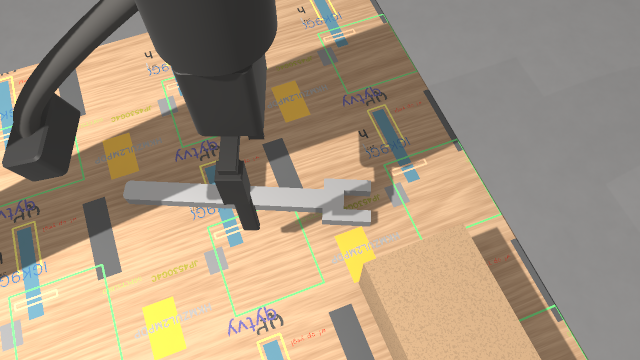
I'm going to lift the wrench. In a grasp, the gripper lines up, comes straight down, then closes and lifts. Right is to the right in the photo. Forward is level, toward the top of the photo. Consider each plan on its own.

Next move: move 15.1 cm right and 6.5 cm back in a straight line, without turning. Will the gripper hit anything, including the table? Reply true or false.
true

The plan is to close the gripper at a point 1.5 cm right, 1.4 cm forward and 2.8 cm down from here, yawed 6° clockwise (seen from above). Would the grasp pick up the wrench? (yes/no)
no

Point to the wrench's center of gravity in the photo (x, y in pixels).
(259, 198)

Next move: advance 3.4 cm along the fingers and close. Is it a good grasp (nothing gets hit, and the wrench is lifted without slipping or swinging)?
Yes.

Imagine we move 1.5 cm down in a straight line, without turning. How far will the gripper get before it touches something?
All the way

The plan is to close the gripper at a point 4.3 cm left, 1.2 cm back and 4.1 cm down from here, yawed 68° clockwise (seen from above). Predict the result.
A finger hits the wrench on the way in.

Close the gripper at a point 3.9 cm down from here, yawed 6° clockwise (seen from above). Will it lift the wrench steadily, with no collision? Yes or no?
Yes

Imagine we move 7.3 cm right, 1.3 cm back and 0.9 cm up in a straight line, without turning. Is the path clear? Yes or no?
Yes

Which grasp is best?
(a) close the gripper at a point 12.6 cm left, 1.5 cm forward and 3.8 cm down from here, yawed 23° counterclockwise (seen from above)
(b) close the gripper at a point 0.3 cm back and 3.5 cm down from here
(b)

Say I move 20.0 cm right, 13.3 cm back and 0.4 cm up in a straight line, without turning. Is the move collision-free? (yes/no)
no

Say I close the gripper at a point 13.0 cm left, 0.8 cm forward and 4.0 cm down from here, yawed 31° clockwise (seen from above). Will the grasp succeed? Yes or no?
No

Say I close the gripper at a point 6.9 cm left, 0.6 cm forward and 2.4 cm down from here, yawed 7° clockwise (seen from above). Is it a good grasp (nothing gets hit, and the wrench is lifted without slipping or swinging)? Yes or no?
No

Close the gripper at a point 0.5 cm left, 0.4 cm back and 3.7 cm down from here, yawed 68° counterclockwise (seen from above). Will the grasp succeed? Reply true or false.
false

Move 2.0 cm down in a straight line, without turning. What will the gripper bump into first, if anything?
Nothing
